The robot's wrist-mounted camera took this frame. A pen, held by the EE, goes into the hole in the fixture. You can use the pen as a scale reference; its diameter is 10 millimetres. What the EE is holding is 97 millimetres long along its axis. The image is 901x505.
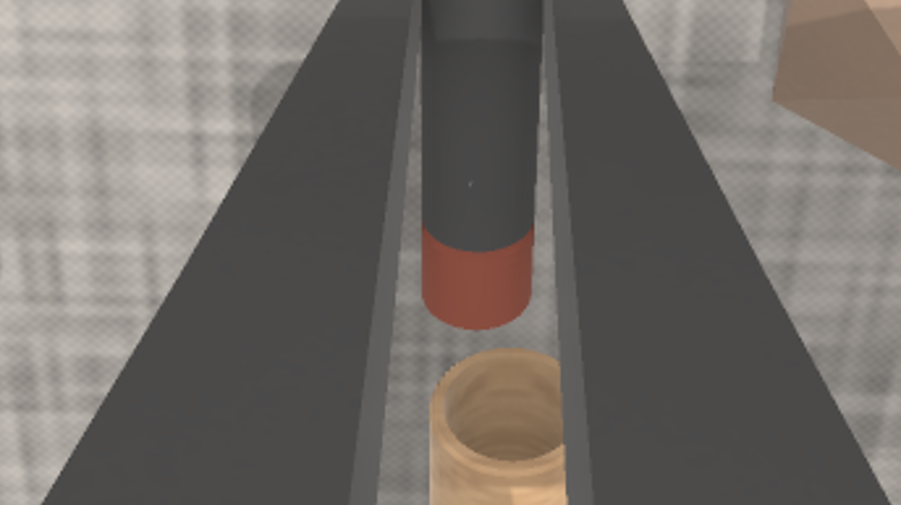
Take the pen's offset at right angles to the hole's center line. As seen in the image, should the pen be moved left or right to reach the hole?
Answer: Right
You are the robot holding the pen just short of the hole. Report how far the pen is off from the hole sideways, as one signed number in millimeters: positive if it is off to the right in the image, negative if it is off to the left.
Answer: -3.5 mm
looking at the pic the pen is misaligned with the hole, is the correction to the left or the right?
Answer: to the right
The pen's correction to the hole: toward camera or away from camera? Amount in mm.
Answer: Toward camera, 2.0 mm.
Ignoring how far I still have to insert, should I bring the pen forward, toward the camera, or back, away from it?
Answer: I should bring it forward.
